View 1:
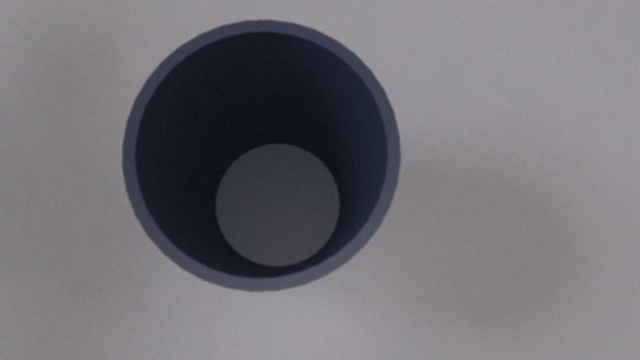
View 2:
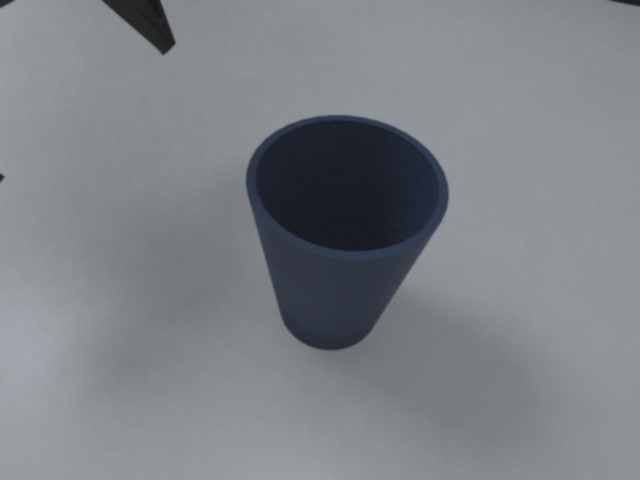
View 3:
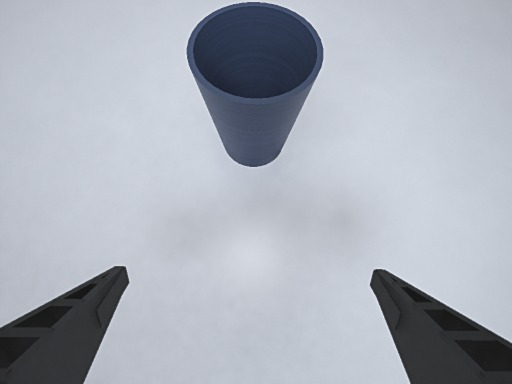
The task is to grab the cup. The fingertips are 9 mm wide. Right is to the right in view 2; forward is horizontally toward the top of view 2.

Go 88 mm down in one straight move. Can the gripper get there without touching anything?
No
